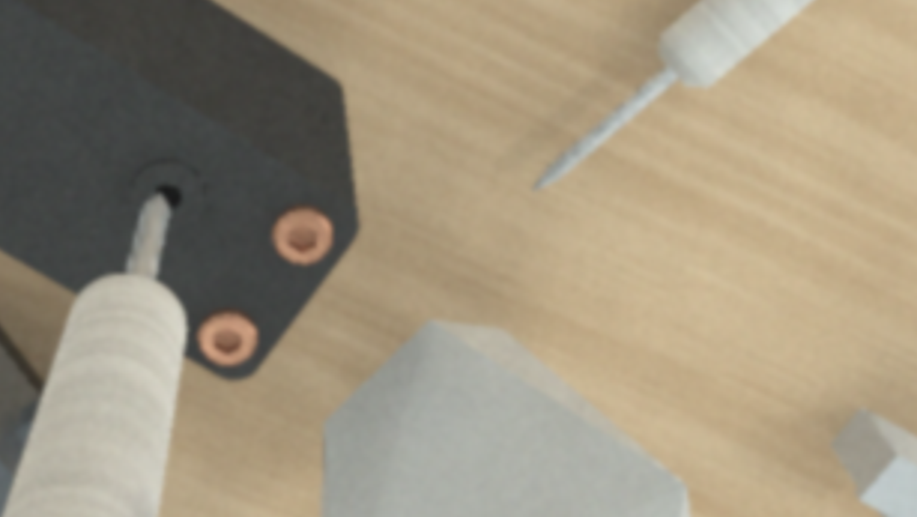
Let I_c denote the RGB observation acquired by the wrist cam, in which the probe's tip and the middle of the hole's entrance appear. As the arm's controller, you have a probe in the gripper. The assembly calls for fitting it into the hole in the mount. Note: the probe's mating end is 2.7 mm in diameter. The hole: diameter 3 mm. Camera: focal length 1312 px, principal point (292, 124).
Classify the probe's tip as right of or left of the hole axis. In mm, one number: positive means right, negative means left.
-0.9

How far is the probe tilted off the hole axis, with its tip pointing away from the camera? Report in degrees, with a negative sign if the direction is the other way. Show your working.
If it were straight, the probe would be seen about 24° from end-on
It's seen about 24° from end-on
Its rear end leans 24 - 24 = 0°
So: 0

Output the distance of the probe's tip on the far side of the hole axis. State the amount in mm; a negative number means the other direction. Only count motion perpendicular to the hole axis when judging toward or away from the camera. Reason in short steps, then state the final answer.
Tip at (159, 196), hole at (167, 197)
Gap along the axis ≈ 7.5 mm
Pushed straight in, it lands at (166, 169)
Its miss has a component of 27.2 px closer to the camera
Scale that way ≈ 8.44 px/mm
Offset = 27.2 / 8.44 = 3.2 mm
So: -3.2

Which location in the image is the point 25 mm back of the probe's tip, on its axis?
(131, 310)

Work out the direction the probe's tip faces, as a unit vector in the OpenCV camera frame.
[0.00, -0.34, 0.94]

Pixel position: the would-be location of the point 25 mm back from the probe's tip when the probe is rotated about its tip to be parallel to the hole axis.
(131, 310)
